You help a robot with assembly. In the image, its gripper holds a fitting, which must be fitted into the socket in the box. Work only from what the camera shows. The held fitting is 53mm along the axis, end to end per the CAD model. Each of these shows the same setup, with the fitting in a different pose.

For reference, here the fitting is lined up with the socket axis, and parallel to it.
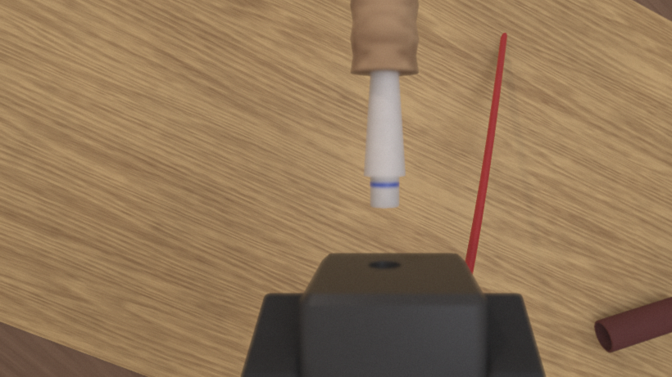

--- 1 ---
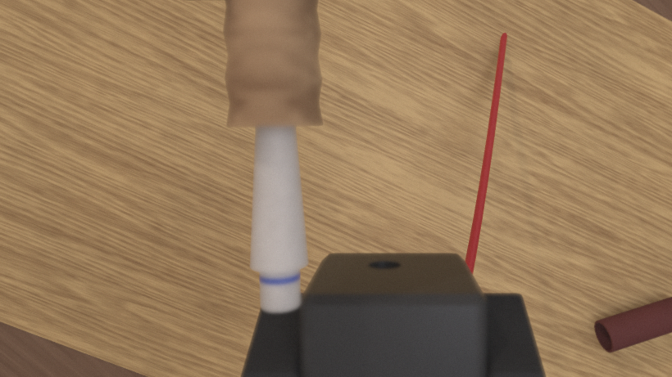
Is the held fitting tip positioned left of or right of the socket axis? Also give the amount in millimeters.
left, 17 mm
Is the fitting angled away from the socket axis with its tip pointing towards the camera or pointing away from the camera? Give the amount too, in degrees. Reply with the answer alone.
away, 2 degrees
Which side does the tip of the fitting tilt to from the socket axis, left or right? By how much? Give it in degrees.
right, 1 degree
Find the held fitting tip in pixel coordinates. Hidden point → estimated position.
(280, 305)
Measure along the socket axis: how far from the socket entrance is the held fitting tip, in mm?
1 mm

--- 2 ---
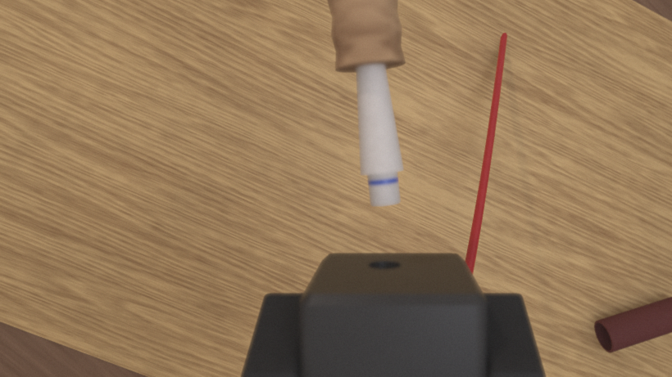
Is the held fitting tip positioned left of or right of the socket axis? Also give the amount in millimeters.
0 mm
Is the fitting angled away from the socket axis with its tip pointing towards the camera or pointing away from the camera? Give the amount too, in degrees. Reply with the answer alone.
towards, 1 degree
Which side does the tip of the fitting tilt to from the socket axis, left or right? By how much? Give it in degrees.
right, 6 degrees
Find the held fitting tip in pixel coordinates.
(385, 203)
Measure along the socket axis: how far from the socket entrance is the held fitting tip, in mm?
12 mm

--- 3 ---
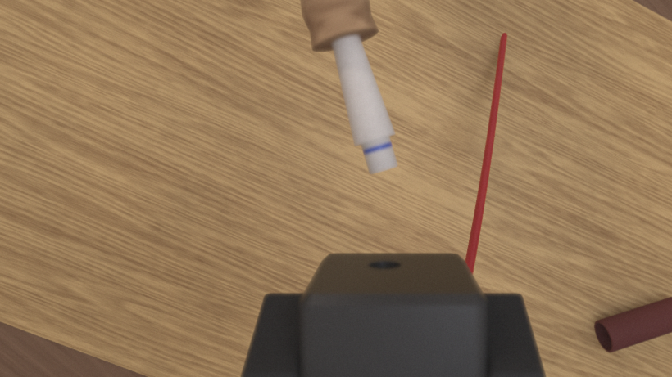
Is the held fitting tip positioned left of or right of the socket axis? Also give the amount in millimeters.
0 mm
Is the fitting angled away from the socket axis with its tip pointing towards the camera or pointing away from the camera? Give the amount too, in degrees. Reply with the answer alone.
towards, 2 degrees
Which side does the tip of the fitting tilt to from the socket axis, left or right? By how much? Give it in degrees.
right, 16 degrees
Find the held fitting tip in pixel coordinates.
(383, 170)
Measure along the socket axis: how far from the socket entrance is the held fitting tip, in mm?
18 mm

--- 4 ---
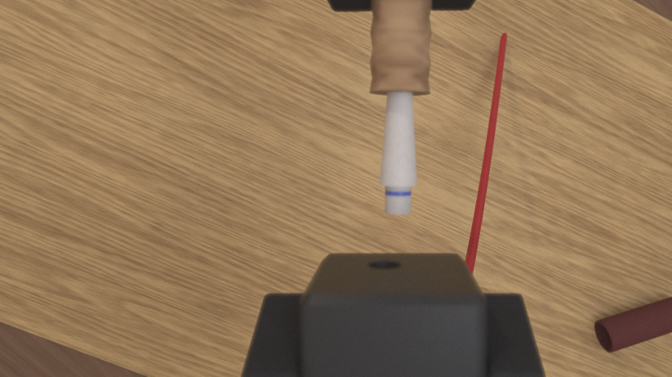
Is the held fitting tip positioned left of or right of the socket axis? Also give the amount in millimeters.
right, 3 mm
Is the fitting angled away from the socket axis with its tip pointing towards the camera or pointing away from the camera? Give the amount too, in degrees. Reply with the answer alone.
towards, 1 degree
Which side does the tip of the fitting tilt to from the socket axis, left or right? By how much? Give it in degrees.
left, 1 degree
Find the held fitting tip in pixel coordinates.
(397, 212)
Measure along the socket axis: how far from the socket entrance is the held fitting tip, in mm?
8 mm
